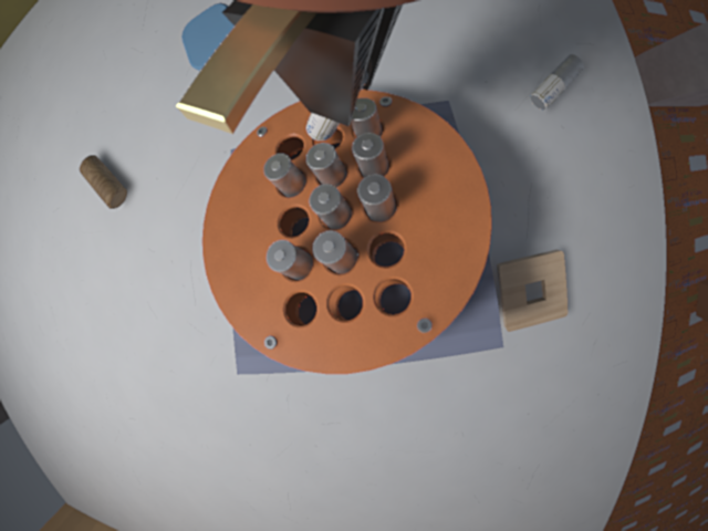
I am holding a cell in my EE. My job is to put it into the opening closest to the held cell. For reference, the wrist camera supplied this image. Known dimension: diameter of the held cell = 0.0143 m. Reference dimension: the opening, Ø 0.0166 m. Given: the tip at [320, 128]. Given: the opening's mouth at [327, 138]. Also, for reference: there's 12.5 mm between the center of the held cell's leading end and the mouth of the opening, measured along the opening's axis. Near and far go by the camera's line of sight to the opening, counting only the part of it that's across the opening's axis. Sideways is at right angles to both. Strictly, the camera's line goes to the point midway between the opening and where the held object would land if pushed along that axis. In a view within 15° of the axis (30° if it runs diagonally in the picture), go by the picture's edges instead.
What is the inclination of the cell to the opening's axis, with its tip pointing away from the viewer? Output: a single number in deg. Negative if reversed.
20
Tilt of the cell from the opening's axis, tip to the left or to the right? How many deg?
Left, 24°
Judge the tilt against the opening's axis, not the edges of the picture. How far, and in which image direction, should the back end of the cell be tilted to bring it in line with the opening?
24° to the left
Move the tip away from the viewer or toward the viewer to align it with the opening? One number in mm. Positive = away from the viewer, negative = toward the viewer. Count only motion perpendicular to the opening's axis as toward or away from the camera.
1
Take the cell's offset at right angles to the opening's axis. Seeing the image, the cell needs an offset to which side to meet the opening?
The right
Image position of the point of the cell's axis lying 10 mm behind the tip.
[324, 119]
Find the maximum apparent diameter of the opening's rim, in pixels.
31 px
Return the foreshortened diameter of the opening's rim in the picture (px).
24 px
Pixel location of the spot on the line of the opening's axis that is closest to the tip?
[321, 125]
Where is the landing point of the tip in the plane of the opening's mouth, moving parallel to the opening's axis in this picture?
[326, 140]
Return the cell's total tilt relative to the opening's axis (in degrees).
31°
